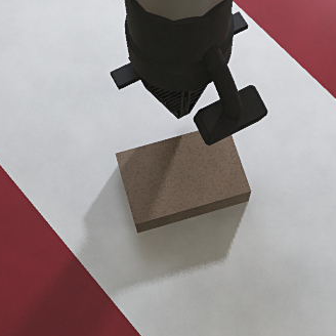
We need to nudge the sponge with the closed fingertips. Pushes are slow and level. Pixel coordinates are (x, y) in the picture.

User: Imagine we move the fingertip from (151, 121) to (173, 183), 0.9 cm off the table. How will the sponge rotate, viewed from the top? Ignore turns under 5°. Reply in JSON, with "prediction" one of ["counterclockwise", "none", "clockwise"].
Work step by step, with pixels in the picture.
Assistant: In the picture, it goes mostly down.
The center of mass is at (182, 177).
The push's line passes left of the center of mass.
Pushing down, left of the center of mass, turns it counterclockwise.
Answer: {"prediction": "counterclockwise"}
